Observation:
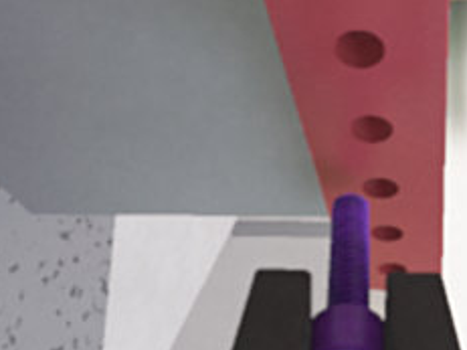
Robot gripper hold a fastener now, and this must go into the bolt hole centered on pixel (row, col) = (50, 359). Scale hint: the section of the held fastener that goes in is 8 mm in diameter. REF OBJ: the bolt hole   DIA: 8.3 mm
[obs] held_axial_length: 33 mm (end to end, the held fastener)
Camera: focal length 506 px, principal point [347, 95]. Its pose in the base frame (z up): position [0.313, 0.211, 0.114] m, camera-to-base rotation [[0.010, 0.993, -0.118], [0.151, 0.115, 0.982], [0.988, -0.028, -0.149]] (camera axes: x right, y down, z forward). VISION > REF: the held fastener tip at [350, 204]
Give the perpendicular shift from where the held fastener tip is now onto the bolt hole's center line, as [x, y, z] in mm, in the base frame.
[-23.4, -31.5, 6.0]

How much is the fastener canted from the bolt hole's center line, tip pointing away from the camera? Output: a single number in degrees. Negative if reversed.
9

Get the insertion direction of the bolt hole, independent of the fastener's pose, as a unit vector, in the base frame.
[-0.80, 0.60, 0.00]

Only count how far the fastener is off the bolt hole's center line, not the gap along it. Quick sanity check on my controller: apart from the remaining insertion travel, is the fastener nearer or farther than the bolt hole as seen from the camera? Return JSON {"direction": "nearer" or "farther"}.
{"direction": "farther"}

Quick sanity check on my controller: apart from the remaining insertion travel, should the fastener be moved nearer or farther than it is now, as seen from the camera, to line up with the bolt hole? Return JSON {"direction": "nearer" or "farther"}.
{"direction": "nearer"}
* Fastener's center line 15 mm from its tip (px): [349, 267]
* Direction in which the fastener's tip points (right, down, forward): [0.02, -0.61, 0.79]
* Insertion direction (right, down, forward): [0.08, -0.73, 0.68]
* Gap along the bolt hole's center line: 4.8 mm
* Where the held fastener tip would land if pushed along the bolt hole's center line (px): [352, 185]
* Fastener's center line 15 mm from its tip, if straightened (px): [344, 273]
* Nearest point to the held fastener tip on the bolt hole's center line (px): [357, 70]
